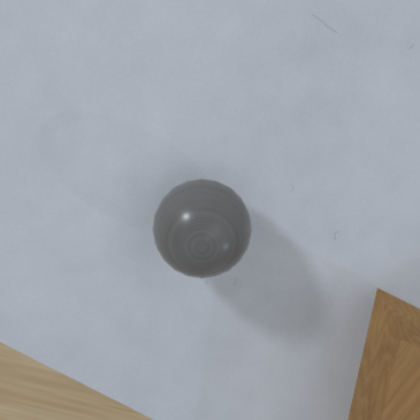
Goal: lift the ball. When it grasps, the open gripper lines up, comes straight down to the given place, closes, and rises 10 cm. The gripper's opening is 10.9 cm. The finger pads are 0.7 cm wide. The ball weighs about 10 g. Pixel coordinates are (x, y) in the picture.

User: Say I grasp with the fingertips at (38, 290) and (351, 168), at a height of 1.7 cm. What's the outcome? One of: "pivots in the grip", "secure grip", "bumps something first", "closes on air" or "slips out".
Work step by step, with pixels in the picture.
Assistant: Way in: clear.
The fingers overlap it by 1.5 cm from their tips.
Width at the pads: 3.1 cm
Once gripped, the pads press on it about 10° from head-on.
Weight: about 10 g
Center of mass: (202, 228), 0.1 cm horizontally from the middle of where it's gripped
The pads can hold that.
Answer: secure grip
